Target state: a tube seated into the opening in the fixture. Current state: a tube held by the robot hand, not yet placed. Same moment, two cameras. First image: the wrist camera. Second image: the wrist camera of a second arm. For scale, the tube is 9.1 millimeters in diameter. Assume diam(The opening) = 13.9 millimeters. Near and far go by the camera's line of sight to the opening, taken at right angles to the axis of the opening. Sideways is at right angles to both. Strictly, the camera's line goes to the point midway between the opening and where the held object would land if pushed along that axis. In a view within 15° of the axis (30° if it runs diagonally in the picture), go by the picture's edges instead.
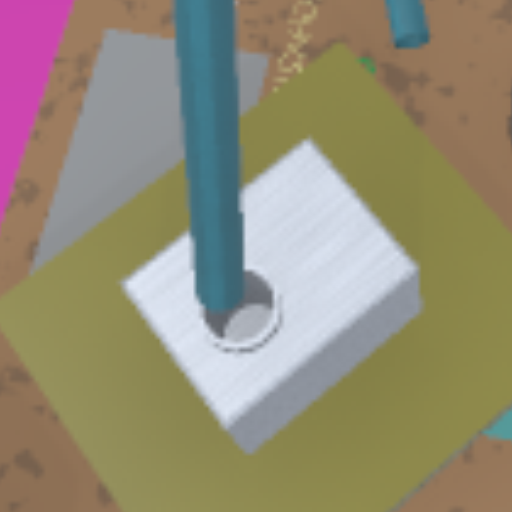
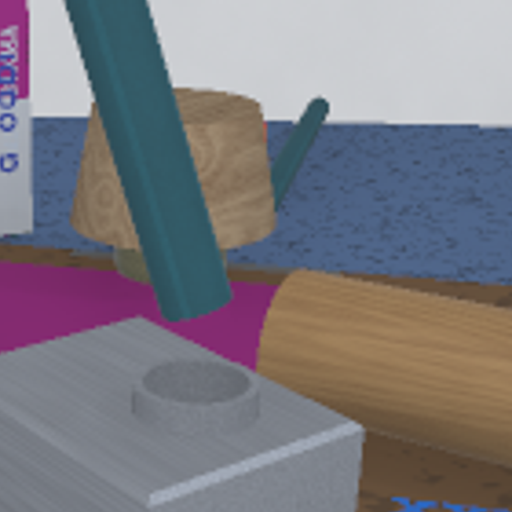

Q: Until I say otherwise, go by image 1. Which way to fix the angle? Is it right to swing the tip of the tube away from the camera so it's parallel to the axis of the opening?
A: Yes
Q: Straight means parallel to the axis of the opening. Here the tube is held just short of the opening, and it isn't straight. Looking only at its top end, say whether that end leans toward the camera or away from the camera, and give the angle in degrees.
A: Away from the camera, 13°
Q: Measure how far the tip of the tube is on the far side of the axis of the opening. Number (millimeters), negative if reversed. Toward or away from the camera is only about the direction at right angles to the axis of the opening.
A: 1.3
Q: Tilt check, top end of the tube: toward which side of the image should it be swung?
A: Left
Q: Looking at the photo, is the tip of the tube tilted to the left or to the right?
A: To the left.
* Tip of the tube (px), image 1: [220, 289]
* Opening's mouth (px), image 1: [238, 305]
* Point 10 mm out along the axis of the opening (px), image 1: [231, 292]
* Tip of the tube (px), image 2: [197, 306]
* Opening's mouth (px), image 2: [196, 381]
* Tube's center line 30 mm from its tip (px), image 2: [125, 68]
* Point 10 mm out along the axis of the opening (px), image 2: [199, 308]
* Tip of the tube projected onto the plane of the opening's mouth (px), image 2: [193, 387]
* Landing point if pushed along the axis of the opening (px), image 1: [228, 303]
